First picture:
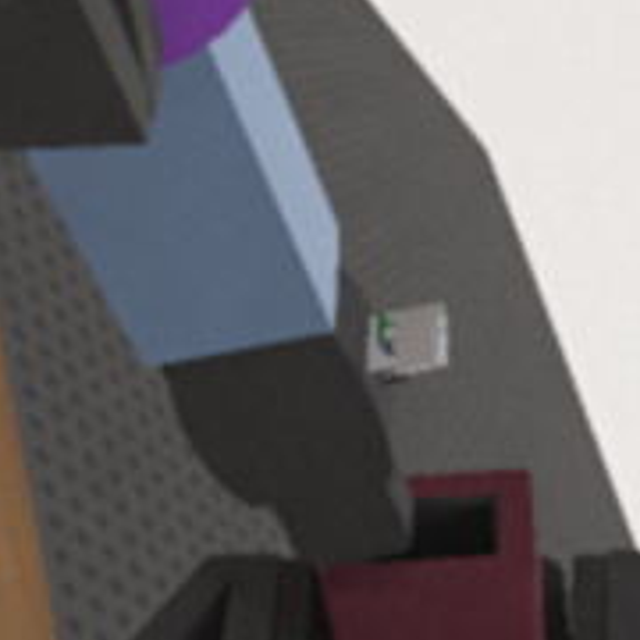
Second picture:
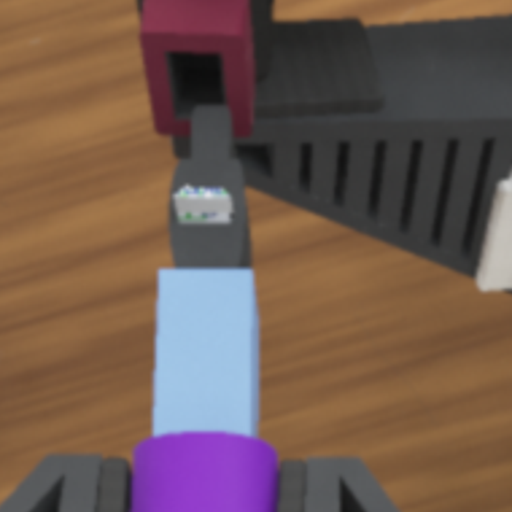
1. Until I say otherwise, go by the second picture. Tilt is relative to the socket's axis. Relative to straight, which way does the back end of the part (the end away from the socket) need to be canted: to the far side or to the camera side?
Camera side
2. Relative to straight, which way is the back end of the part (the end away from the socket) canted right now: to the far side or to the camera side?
Far side
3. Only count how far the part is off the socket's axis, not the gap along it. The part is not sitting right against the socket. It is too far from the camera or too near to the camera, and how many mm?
Too far from the camera, by 3 mm.
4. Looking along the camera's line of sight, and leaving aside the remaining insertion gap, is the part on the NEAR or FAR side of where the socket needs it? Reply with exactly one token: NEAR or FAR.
FAR
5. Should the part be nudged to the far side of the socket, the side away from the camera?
No
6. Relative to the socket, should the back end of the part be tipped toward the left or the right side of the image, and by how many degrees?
Toward the left side, 3 degrees
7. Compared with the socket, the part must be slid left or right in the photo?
Left
